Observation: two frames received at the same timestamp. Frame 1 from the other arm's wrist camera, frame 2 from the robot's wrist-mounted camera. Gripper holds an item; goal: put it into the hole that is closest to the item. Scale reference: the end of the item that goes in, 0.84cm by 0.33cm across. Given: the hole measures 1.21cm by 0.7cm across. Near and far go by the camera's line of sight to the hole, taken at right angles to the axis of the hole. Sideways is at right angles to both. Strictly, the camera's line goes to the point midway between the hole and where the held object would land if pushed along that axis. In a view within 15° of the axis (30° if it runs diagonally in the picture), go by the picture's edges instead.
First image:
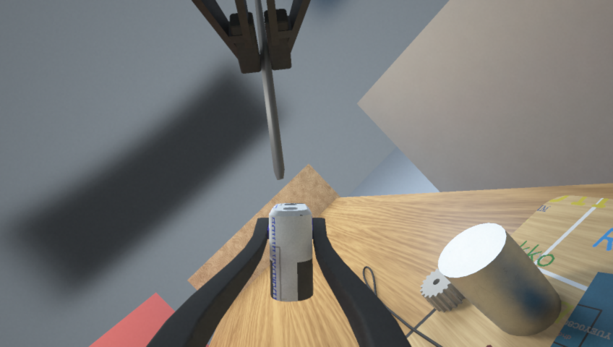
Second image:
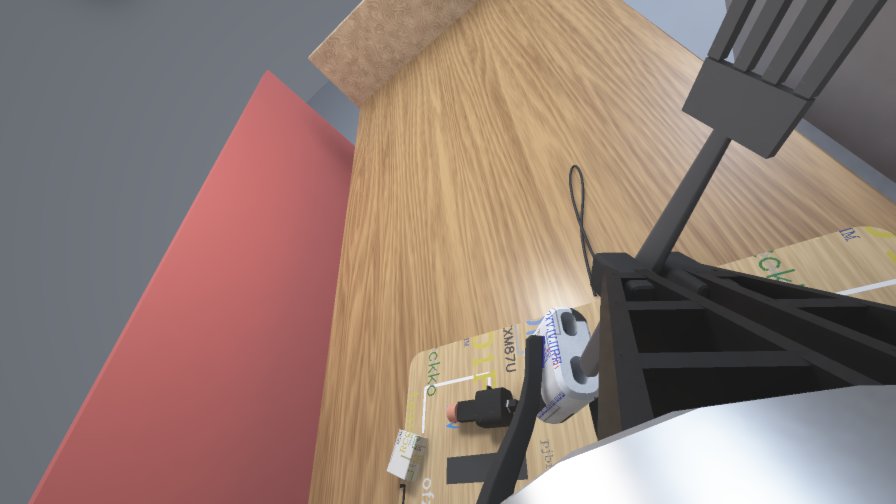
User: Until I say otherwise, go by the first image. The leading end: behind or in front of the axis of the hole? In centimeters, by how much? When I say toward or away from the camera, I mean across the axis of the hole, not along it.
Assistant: 0.57 cm in front
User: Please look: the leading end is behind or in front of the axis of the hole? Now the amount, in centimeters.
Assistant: 0.57 cm in front
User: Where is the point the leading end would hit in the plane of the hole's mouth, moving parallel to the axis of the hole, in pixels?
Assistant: [280, 210]
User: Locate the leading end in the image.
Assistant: [280, 179]
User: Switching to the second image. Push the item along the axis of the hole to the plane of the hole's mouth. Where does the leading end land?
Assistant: [572, 383]
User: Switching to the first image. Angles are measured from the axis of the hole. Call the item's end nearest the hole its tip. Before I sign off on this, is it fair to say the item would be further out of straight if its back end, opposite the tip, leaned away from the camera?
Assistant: Yes
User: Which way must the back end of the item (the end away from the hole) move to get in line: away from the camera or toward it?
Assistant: Toward it
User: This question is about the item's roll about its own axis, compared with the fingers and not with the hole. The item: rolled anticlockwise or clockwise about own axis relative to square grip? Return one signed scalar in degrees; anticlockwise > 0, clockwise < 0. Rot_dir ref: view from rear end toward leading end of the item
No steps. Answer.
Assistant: 22
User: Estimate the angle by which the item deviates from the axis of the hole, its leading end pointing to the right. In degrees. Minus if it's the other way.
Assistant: 6
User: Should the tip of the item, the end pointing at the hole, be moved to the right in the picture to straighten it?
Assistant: No
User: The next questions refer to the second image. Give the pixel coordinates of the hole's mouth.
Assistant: [579, 370]
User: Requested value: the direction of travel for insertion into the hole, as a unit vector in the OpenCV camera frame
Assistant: [-0.10, 0.61, 0.79]
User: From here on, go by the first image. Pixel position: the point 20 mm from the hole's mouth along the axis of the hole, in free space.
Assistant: [289, 166]
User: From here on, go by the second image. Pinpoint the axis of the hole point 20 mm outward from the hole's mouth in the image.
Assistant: [599, 350]
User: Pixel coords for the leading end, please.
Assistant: [585, 371]
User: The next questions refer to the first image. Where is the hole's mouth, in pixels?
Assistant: [290, 208]
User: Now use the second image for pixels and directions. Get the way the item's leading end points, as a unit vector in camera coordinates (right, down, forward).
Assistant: [0.01, 0.68, 0.74]
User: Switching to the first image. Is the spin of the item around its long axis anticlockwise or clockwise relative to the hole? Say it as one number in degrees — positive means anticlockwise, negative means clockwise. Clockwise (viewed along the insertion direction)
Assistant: 22
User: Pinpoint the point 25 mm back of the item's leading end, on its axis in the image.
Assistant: [273, 125]
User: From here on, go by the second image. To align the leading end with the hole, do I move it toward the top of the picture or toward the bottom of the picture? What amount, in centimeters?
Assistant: 0.18 cm up
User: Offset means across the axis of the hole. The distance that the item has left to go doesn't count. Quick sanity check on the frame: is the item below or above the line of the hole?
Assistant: Below
